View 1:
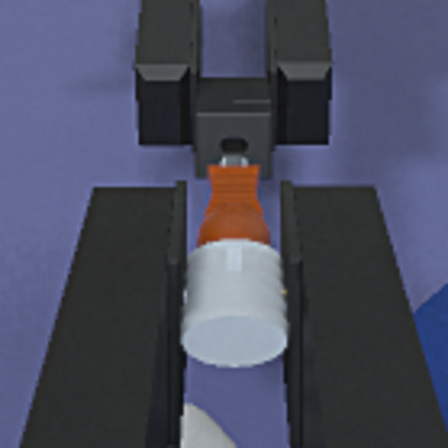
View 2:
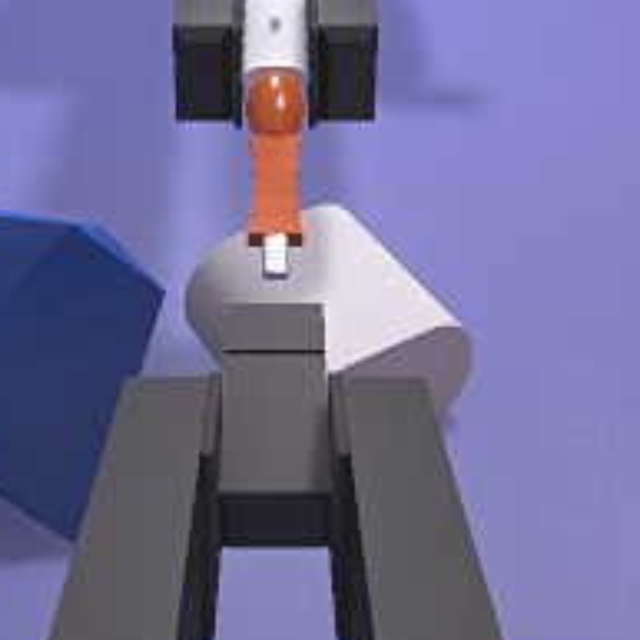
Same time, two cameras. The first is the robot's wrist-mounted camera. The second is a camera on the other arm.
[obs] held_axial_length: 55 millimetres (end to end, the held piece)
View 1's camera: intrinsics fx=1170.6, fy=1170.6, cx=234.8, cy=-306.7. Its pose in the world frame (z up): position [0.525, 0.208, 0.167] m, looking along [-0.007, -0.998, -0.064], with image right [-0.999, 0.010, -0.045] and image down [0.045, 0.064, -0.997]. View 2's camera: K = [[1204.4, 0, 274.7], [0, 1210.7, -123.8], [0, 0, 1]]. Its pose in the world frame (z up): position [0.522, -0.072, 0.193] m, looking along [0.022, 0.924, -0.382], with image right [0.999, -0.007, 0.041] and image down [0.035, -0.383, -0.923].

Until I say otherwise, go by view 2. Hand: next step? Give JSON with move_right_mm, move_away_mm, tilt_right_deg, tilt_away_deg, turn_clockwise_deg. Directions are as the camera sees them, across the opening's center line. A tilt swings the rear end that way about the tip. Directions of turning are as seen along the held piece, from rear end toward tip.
{"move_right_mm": 0.0, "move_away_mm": 0.0, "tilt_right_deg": 0, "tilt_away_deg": 0, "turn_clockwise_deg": 0}

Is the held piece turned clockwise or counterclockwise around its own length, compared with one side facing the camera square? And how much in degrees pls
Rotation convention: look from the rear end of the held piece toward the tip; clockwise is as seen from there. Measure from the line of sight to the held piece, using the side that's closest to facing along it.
Hard to tell from this view: somewhere between 28.0° clockwise and 12.0° counterclockwise. A closer look or another angle would help.

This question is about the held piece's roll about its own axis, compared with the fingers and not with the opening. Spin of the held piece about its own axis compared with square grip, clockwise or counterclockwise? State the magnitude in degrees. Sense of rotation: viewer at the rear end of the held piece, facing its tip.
Hard to tell from this view: probably between 10.0° clockwise and 21.0° counterclockwise. I'd look again from closer, or from another side.

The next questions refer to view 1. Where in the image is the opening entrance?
[233, 146]

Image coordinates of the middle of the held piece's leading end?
[233, 162]

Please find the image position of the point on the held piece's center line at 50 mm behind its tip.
[234, 316]

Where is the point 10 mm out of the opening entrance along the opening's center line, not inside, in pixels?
[233, 167]

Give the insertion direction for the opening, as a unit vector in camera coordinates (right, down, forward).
[0.00, 0.09, 1.00]

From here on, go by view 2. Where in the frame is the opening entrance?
[275, 327]

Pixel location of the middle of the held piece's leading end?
[275, 275]

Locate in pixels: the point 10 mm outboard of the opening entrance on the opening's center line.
[275, 260]

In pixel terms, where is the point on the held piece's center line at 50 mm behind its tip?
[275, 22]

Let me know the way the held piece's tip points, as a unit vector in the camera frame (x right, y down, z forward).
[0.00, 0.52, -0.85]

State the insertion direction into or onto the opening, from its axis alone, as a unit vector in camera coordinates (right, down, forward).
[0.00, 0.52, -0.85]

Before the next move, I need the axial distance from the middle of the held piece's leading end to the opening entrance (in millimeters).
8 mm

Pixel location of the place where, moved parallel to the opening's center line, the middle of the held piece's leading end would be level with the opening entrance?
[275, 327]

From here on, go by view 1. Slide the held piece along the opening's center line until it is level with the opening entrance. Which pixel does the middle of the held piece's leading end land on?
[233, 146]
